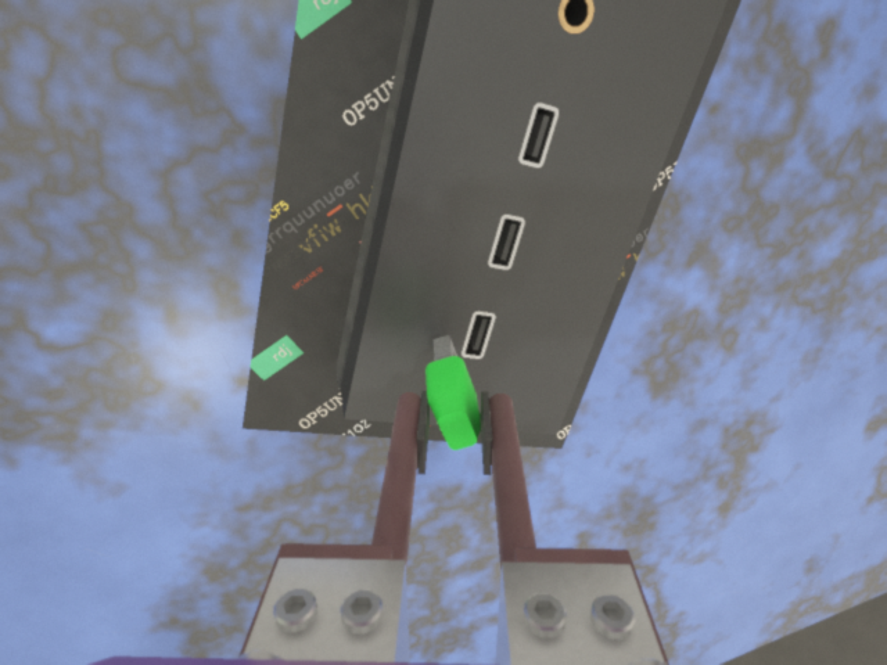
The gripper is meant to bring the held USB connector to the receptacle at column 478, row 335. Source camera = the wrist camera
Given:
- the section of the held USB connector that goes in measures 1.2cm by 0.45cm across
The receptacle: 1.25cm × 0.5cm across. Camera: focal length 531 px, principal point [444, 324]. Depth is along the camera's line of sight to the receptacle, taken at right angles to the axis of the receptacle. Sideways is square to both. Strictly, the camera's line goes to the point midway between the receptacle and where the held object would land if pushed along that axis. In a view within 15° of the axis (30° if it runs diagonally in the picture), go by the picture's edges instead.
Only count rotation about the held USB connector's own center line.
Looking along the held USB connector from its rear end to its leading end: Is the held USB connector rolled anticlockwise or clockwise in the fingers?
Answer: Anticlockwise
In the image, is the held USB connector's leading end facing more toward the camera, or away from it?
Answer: Away
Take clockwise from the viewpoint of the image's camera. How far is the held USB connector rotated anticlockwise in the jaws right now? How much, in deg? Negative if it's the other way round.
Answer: 18
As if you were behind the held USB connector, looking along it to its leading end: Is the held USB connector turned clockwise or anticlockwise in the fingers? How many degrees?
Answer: 18° anticlockwise
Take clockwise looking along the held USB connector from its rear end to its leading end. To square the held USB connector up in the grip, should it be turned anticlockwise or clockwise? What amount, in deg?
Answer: 18° clockwise
